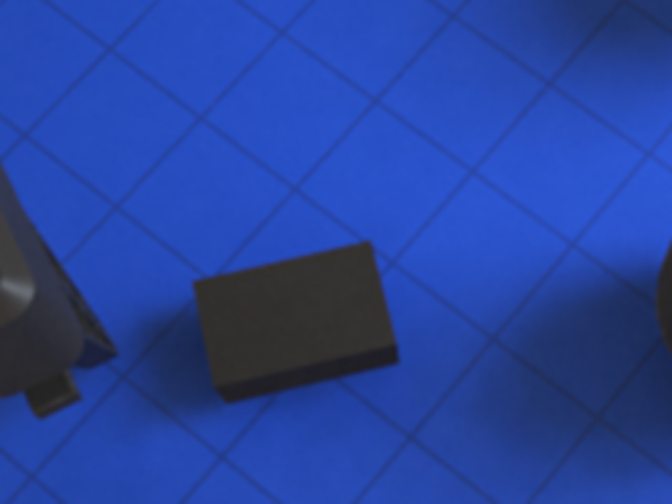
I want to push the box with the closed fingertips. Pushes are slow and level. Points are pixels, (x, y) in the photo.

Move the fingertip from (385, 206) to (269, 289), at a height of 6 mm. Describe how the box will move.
It slides, and turns counterclockwise by about 10° (seen from above).
